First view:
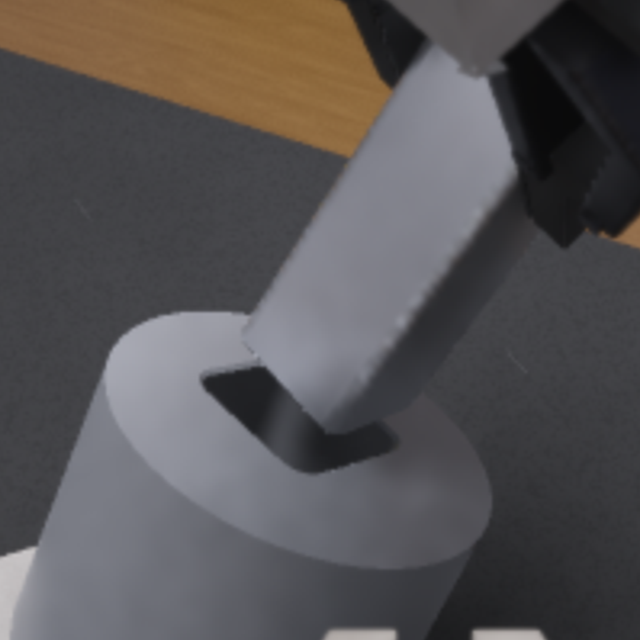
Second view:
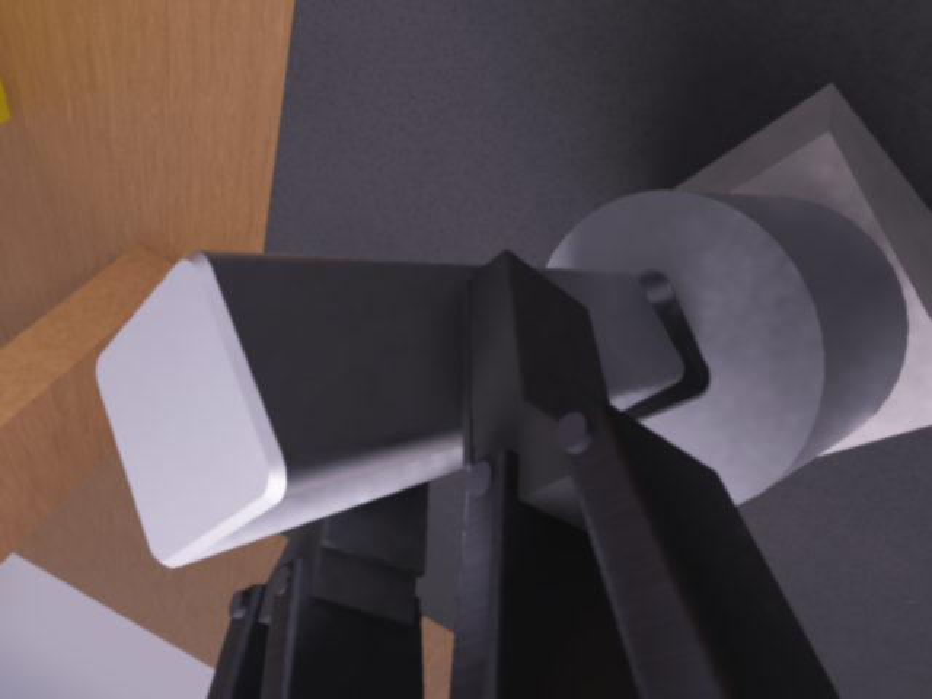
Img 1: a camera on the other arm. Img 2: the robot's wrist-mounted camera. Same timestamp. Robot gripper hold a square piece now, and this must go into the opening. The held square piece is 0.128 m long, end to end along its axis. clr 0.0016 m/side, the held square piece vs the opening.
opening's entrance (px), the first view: (301, 410)
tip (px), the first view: (325, 372)
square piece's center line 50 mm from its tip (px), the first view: (443, 200)
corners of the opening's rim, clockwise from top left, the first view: (192, 375), (301, 354), (405, 443), (301, 476)
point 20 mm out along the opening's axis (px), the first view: (335, 336)
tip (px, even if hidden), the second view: (610, 348)
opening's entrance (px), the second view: (634, 351)
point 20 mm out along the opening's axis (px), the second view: (592, 361)
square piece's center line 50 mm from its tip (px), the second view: (510, 364)
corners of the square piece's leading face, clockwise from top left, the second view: (545, 326), (630, 271), (685, 373), (592, 421)
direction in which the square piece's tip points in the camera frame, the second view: [0.60, -0.07, 0.79]
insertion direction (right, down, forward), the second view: [0.72, -0.13, 0.68]
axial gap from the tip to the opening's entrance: 10.2 mm
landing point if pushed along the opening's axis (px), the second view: (631, 343)
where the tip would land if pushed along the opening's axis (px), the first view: (308, 408)
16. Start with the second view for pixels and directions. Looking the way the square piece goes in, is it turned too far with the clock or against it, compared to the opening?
Against it
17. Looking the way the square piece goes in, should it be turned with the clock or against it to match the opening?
With it
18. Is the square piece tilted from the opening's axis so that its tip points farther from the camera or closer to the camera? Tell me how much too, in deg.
farther, 10 degrees
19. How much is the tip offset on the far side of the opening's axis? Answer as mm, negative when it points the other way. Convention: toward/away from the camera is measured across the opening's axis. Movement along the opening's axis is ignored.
0.4
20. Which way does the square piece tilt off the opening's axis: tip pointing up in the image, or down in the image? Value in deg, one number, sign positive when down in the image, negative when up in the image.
2
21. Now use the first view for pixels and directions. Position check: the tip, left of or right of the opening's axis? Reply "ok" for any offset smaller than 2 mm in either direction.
ok
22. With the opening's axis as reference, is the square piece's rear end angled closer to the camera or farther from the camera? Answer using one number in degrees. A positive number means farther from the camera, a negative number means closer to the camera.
-6
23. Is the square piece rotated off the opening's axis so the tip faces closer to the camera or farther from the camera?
farther
